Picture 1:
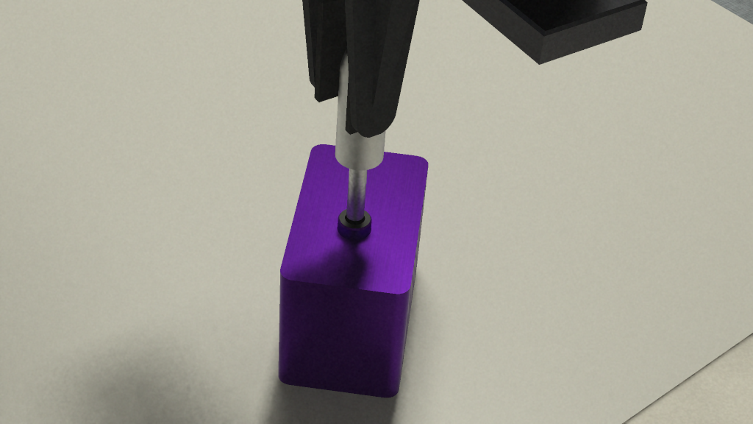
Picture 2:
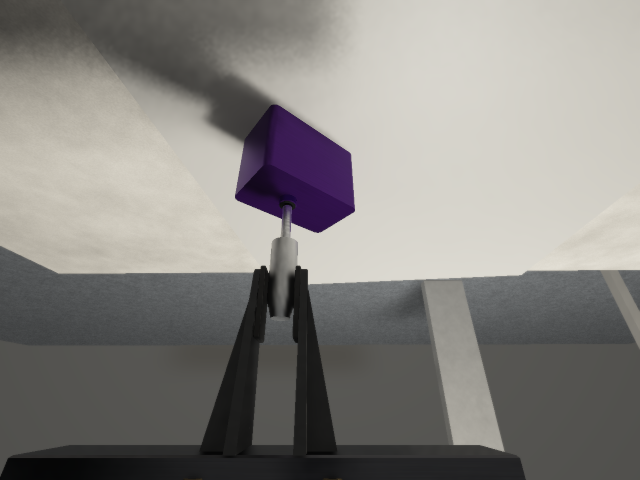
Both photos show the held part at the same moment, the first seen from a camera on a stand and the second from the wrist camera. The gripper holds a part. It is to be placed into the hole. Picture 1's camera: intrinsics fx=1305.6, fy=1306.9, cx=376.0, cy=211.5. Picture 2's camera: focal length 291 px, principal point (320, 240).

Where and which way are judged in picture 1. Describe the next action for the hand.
It's lined up and straight, so slide it straight in.
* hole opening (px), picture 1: (354, 218)
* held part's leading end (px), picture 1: (355, 217)
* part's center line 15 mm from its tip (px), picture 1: (358, 165)
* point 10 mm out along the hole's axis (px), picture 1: (357, 184)
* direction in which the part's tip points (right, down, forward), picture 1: [-0.06, 0.75, 0.66]
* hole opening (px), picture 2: (287, 205)
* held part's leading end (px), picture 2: (287, 206)
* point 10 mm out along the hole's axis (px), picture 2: (286, 225)
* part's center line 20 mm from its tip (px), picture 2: (284, 247)
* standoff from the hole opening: 0 mm
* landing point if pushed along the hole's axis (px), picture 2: (287, 205)
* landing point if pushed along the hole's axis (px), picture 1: (354, 218)
